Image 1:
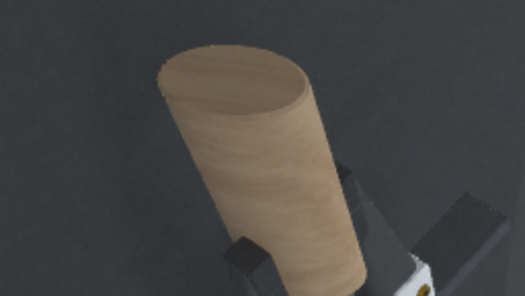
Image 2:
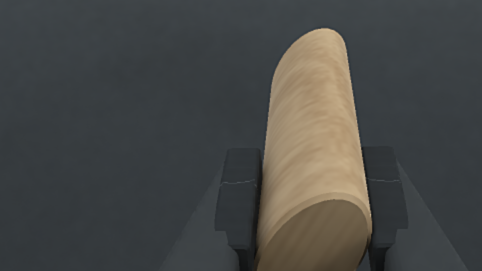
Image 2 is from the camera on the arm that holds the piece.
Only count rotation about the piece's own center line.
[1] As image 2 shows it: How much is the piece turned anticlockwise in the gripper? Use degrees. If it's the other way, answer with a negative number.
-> -27
